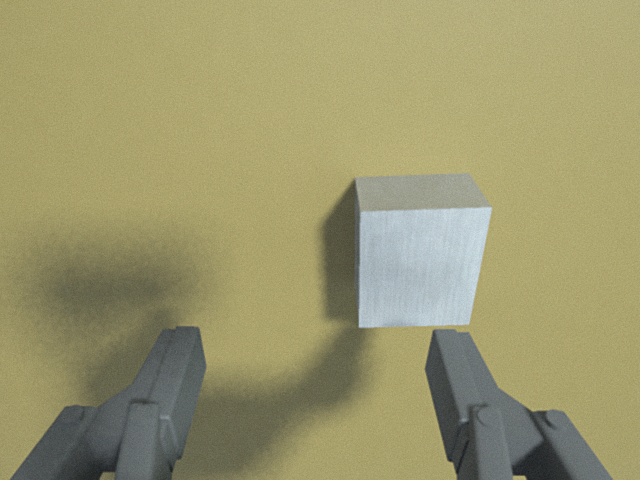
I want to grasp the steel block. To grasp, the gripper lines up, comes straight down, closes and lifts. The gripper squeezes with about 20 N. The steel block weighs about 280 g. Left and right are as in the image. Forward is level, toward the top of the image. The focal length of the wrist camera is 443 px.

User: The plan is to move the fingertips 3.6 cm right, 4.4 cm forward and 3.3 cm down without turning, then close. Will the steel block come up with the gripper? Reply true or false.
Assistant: false

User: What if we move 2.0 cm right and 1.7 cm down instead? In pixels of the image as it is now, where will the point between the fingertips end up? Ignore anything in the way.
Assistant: (379, 307)

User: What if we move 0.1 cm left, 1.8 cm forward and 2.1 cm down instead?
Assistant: (311, 252)

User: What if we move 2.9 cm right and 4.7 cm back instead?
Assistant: (402, 445)

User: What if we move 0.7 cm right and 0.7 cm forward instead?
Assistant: (340, 329)

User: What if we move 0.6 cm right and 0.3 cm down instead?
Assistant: (337, 340)
